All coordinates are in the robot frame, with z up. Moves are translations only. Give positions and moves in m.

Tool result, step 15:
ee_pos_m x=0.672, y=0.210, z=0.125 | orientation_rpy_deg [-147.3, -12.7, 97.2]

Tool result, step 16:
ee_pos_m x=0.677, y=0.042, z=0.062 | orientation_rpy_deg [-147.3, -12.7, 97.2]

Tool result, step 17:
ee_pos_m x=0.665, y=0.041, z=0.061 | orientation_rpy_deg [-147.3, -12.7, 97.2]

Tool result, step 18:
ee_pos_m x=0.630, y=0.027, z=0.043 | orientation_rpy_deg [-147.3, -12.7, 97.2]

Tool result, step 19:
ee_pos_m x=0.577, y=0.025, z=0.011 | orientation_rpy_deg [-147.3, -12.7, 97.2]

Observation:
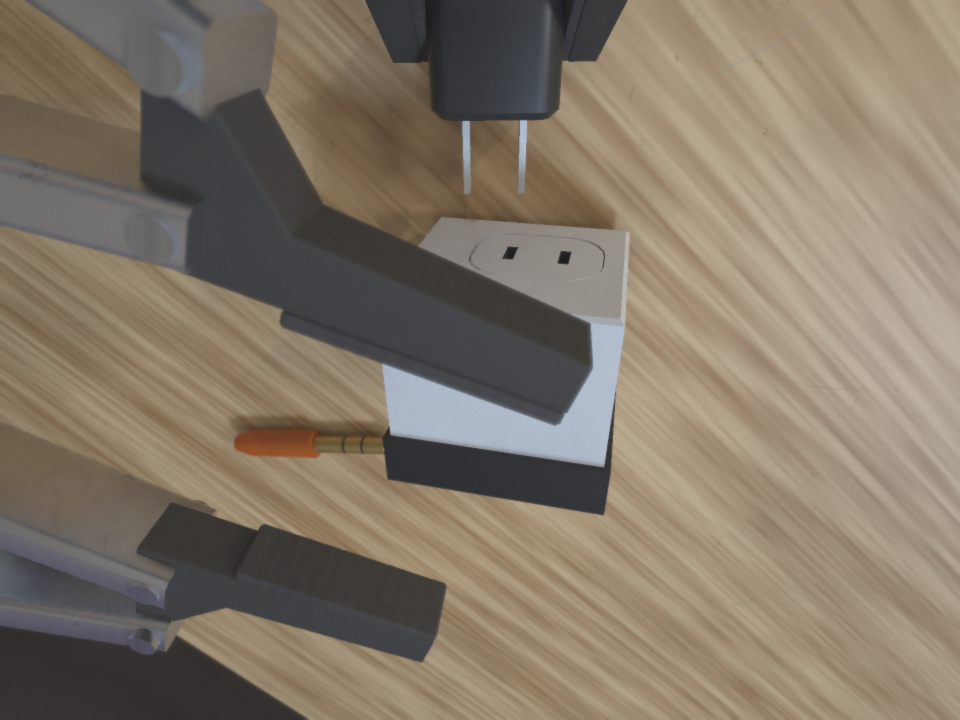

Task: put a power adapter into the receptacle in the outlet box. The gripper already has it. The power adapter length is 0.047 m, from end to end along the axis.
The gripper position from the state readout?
x=0.577, y=0.025, z=0.011

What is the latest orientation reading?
[-147.3, -12.7, 97.2]

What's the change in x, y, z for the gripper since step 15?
x=-0.095, y=-0.185, z=-0.114

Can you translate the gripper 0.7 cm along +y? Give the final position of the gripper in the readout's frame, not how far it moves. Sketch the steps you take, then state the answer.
Now at x=0.577, y=0.025, z=0.011
Move by x=0.000, y=0.007, z=0.000
x: 0.577 + 0.000 = 0.577
y: 0.025 + 0.007 = 0.032
z: 0.011 + 0.000 = 0.011
Answer: x=0.577, y=0.032, z=0.011
